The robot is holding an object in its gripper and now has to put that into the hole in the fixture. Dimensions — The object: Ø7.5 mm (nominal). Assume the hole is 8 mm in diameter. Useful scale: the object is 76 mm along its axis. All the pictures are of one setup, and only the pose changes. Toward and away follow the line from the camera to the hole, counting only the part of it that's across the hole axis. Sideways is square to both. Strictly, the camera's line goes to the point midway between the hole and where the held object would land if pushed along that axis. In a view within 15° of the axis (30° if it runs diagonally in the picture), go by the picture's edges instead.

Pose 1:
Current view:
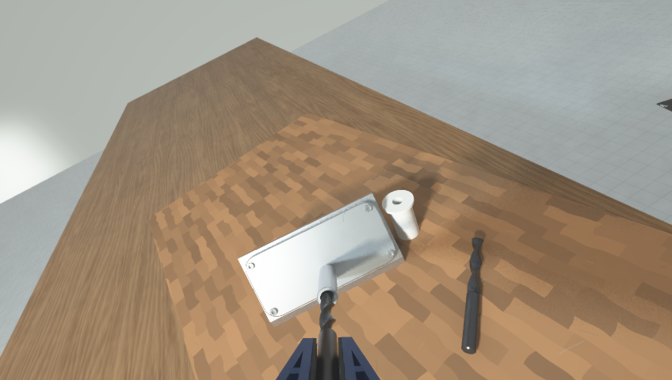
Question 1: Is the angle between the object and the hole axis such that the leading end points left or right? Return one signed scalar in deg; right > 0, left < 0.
0

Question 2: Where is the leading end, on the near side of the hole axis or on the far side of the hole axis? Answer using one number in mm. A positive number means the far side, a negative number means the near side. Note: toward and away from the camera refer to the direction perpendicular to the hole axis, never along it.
0.0

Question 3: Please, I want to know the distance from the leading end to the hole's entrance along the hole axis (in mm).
2.8

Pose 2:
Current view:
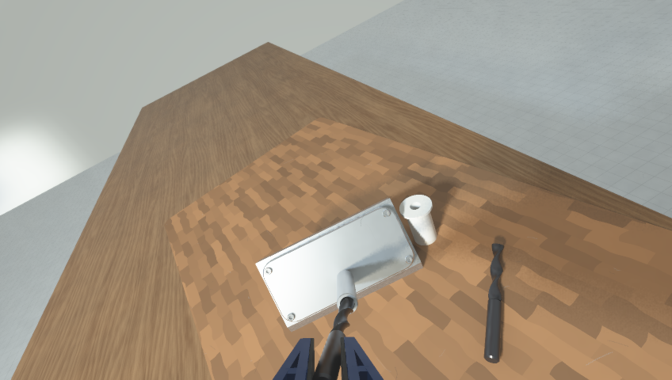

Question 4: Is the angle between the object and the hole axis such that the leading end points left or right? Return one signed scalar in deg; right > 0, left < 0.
7

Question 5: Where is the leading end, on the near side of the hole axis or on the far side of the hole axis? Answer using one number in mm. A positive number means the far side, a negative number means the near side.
-0.1

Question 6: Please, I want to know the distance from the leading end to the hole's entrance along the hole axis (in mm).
2.0

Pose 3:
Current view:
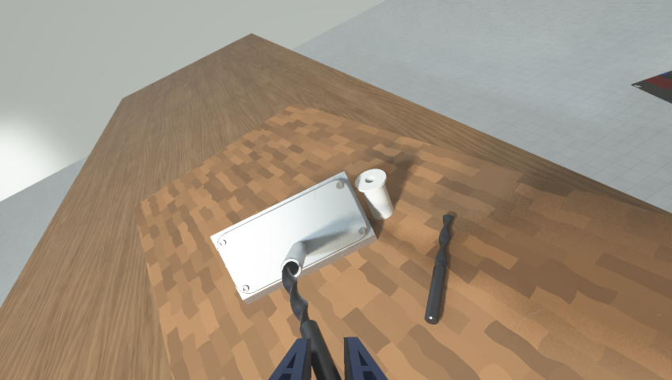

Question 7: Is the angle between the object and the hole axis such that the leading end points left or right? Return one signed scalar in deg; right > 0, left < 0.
-24

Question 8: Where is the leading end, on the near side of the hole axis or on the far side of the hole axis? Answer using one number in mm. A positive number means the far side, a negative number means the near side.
-0.5

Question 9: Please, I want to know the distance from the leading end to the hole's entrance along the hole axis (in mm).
9.7
